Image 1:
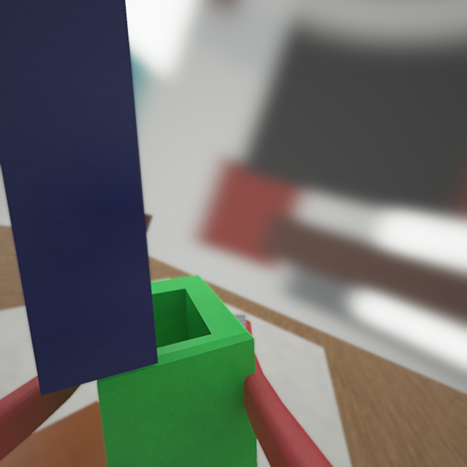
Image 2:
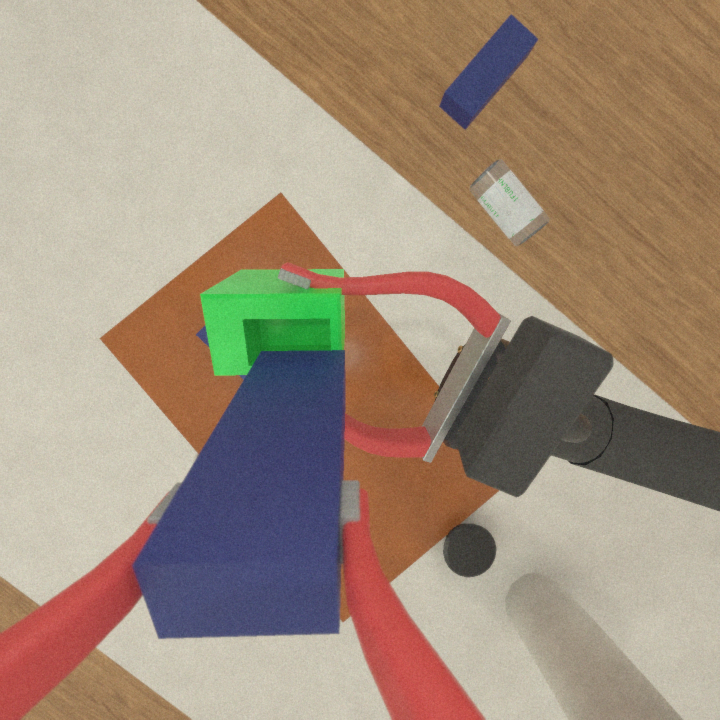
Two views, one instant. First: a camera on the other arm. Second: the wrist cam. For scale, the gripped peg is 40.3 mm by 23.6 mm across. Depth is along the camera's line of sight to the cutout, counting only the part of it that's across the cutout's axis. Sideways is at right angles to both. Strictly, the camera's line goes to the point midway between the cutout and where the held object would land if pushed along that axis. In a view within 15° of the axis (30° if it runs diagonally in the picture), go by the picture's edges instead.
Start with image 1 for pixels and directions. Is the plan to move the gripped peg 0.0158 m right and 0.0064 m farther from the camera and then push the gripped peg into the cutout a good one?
Yes. It's already straight, so go ahead.
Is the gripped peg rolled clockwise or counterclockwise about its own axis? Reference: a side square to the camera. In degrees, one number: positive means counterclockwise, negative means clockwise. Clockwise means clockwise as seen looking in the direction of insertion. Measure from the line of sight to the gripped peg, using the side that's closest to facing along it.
-7
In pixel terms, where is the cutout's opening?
(162, 313)
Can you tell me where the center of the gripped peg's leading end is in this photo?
(112, 332)
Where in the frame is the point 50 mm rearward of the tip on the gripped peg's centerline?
(92, 164)
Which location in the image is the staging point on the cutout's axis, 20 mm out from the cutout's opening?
(158, 258)
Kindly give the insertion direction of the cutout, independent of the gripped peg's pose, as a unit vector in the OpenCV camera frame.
[0.04, 0.99, 0.15]
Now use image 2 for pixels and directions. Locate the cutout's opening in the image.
(288, 343)
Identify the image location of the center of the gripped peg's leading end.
(304, 372)
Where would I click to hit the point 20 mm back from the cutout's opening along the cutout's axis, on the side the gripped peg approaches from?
(280, 359)
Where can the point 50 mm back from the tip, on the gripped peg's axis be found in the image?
(288, 430)
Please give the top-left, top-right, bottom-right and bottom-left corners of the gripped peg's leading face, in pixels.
(261, 351), (344, 350), (345, 393), (266, 394)
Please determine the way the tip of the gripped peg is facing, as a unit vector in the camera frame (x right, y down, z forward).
[-0.02, -0.40, 0.92]
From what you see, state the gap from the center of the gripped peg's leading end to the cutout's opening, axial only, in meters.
0.0003 m
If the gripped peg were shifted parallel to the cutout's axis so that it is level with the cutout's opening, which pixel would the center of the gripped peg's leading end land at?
(304, 372)
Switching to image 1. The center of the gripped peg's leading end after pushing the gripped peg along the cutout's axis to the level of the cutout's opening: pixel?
(112, 333)
